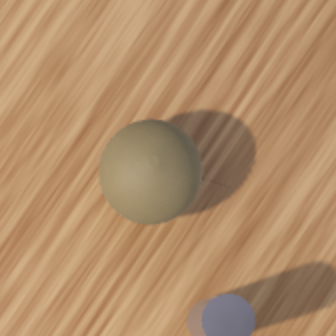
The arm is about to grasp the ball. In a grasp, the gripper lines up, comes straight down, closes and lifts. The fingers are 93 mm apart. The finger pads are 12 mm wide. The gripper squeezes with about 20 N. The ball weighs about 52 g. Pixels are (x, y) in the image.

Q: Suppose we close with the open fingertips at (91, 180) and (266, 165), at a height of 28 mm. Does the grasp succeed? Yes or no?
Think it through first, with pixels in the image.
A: Way in: clear.
The fingers overlap it by 27 mm from their tips.
Width at the pads: 54 mm
Once gripped, the pads press on it head-on.
Weight: about 52 g
Center of mass: (150, 172), 2 mm horizontally from the middle of where it's gripped
The pads can hold that.
Answer: Yes
